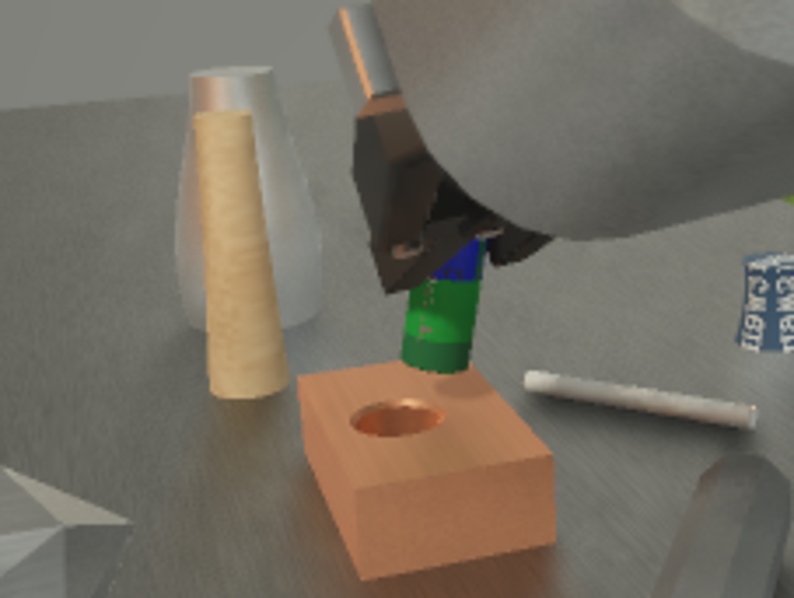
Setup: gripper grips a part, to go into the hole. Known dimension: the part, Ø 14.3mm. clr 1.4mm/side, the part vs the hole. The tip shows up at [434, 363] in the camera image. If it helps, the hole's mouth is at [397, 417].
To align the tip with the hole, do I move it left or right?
left

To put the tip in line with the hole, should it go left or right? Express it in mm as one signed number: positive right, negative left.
-8.2

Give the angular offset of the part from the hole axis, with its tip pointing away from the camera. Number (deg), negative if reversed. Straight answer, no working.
-3

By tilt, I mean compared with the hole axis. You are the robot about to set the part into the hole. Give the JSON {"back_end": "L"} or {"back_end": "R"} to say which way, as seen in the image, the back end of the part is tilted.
{"back_end": "R"}

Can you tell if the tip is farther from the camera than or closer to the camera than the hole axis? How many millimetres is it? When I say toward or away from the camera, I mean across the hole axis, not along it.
7.1 mm farther

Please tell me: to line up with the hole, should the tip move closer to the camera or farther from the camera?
closer
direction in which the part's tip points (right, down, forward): [-0.15, 0.97, 0.18]
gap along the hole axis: 8.4 mm
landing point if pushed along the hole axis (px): [436, 401]
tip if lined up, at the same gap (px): [394, 378]
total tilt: 12°
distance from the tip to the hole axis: 10.8 mm
